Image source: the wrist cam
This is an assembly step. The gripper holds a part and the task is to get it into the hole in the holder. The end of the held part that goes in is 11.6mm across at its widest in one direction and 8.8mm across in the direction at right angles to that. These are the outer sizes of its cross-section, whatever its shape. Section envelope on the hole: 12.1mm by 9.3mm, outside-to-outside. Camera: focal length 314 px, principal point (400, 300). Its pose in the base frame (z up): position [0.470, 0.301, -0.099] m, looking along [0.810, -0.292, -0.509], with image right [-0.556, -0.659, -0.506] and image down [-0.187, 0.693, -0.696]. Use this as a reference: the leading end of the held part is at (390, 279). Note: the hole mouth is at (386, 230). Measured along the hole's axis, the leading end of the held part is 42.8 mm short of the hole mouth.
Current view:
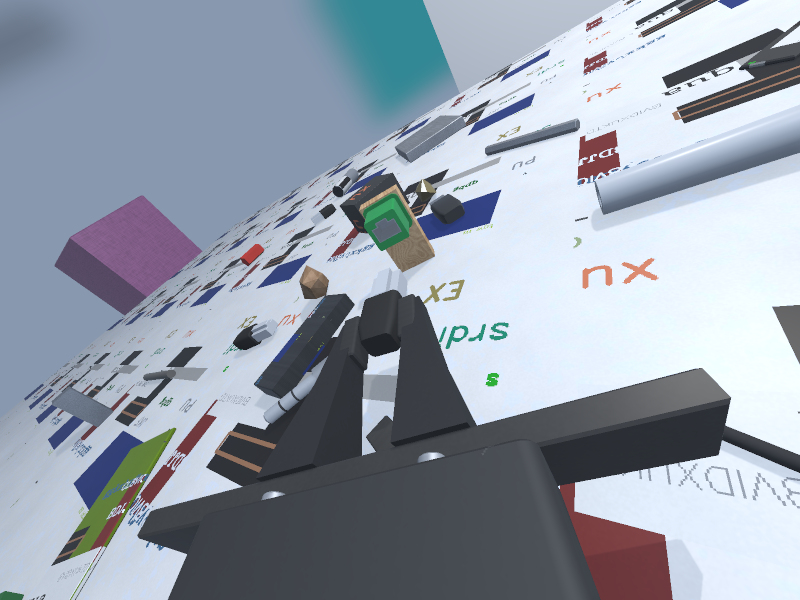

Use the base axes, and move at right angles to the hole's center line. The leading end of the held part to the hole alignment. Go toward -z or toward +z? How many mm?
+z, 3 mm
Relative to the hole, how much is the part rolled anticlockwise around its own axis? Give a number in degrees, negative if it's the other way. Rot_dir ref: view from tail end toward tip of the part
-3
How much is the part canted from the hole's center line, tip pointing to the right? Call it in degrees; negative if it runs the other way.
3
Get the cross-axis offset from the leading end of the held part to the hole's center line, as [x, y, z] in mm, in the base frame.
[1.4, 1.6, 3.1]
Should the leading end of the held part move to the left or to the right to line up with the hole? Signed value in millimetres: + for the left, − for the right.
4
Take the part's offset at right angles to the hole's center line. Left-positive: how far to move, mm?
4 mm
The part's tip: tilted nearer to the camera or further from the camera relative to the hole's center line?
Nearer
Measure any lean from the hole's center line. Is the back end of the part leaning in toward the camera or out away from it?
away
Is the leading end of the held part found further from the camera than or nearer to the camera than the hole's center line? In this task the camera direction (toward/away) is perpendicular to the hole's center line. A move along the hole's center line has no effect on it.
Further
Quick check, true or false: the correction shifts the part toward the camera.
True
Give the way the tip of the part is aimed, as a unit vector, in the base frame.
[0.70, -0.71, 0.02]
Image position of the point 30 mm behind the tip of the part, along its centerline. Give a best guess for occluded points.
(381, 334)
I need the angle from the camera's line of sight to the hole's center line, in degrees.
24°
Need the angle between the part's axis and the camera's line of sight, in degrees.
37°
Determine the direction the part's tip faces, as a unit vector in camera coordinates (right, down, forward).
[0.07, -0.64, 0.77]
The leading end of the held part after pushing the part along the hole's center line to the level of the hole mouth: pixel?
(393, 233)
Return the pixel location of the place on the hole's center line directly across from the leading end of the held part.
(381, 276)
